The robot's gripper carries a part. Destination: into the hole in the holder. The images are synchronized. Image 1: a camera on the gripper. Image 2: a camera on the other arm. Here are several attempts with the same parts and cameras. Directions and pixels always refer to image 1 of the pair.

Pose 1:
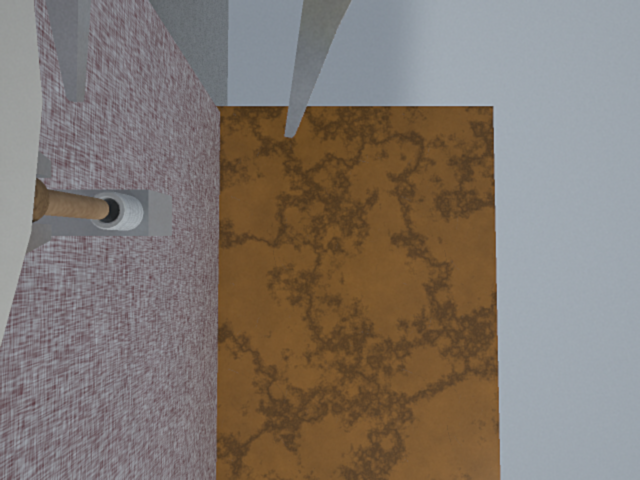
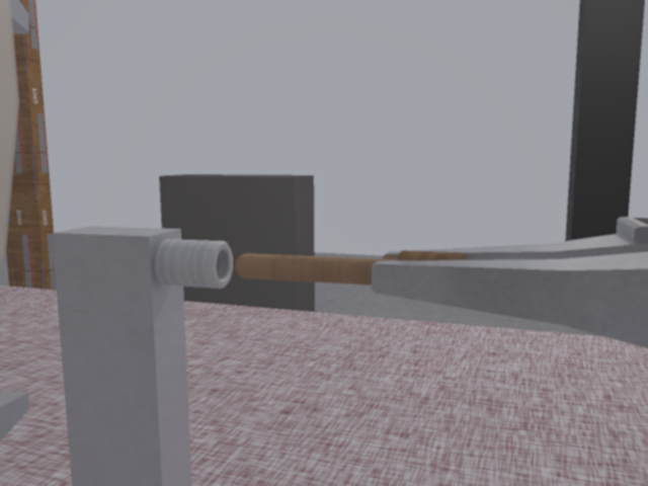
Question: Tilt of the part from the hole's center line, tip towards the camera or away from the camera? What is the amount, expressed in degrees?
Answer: 0°

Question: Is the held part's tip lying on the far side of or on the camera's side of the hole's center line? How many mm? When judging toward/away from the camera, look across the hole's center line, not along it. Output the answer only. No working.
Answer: 0.0 mm

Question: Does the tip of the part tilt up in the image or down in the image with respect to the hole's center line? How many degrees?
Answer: 0°
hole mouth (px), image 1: (106, 210)
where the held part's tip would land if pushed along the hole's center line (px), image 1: (106, 210)
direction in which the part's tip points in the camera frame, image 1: [0.00, 0.00, 1.00]

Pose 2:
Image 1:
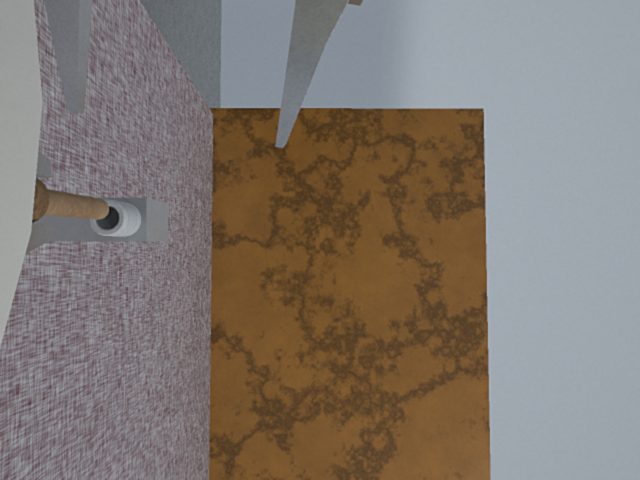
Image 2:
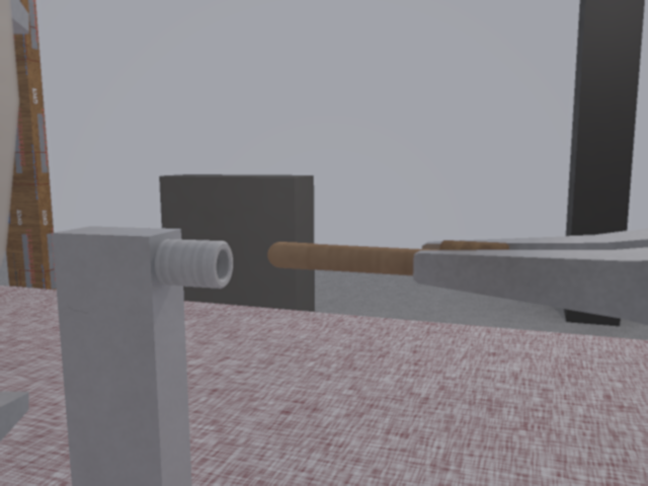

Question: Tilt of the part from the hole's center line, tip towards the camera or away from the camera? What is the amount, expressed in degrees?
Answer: 1° towards

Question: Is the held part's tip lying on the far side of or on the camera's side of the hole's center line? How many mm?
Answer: 2.6 mm to the camera's side

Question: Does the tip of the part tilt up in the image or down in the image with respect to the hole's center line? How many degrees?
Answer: 0°
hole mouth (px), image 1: (106, 217)
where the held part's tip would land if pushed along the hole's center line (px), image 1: (117, 211)
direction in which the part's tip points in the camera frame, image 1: [0.00, 0.00, 1.00]

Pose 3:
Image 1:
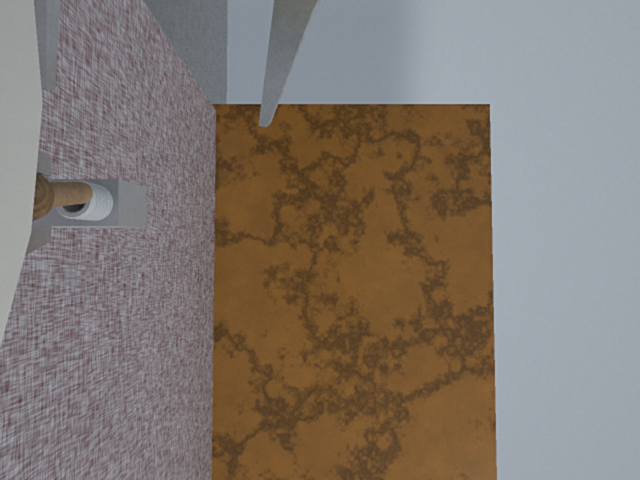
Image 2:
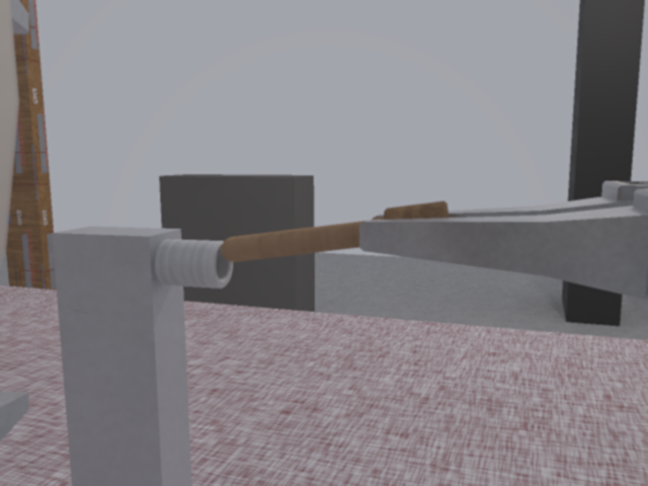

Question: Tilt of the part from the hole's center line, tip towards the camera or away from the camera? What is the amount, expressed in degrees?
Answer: 9° away

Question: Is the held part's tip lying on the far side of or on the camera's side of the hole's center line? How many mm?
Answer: 2.8 mm to the camera's side

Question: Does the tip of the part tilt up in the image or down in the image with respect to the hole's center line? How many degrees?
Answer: 4° up
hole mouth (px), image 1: (72, 198)
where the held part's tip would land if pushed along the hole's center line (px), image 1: (85, 192)
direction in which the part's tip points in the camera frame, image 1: [-0.14, -0.10, 0.99]

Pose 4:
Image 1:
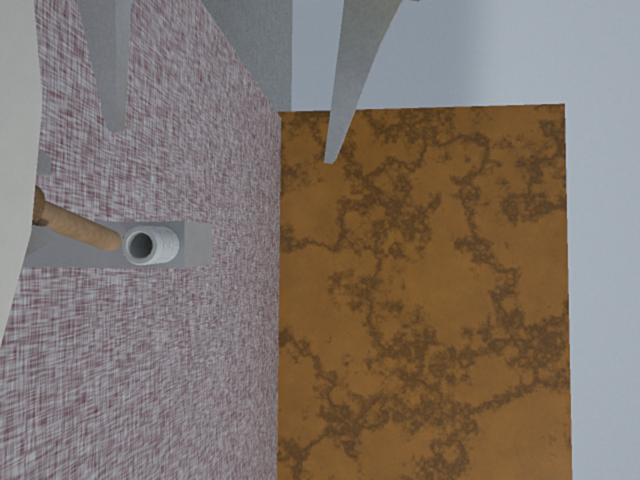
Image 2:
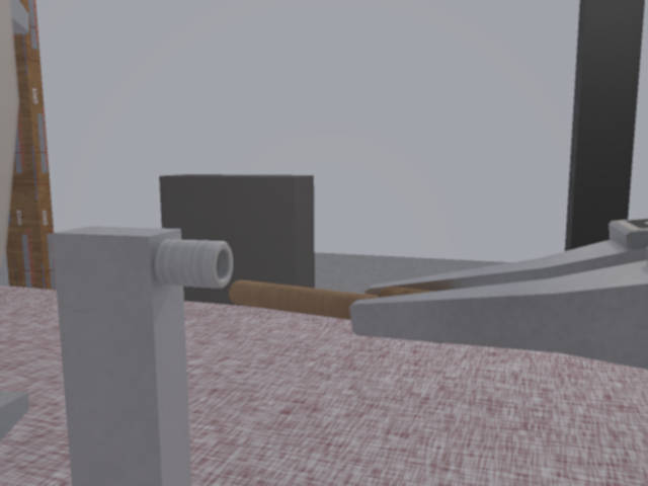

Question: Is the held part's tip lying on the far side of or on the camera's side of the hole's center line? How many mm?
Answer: 5.2 mm to the far side

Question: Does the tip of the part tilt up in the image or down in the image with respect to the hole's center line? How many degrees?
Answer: 12° down
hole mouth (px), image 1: (139, 245)
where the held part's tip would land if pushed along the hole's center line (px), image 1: (118, 242)
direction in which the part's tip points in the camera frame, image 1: [0.12, 0.20, 0.97]

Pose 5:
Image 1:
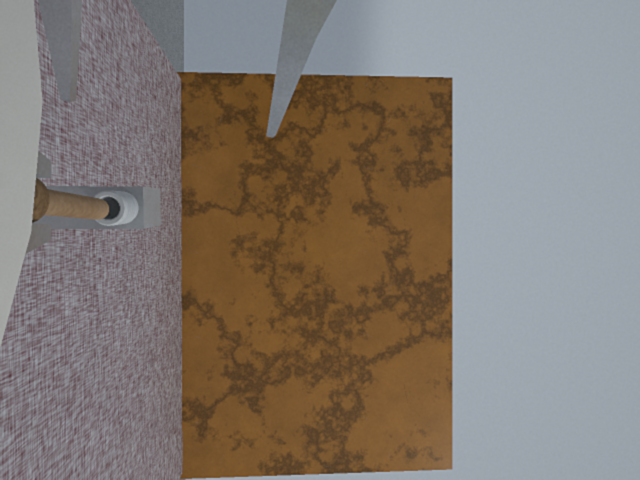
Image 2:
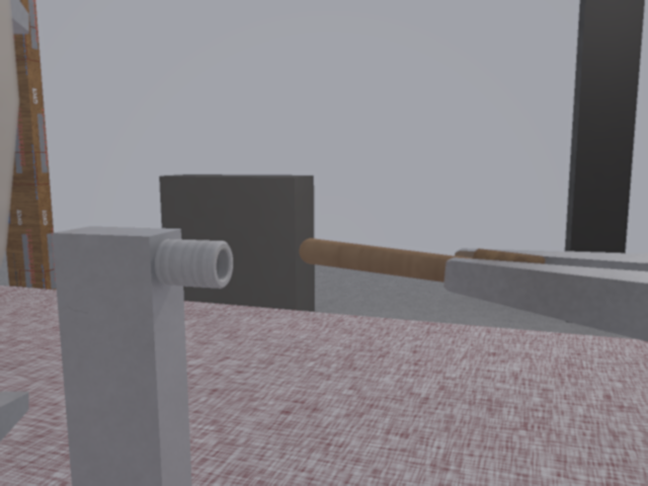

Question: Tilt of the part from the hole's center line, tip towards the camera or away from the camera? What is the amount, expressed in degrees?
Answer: 4° towards

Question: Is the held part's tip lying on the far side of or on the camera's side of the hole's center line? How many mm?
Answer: 3.7 mm to the camera's side

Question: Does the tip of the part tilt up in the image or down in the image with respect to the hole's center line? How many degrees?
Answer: 4° down
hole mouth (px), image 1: (107, 208)
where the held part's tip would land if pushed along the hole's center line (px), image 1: (121, 208)
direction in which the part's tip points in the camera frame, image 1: [0.00, 0.00, 1.00]
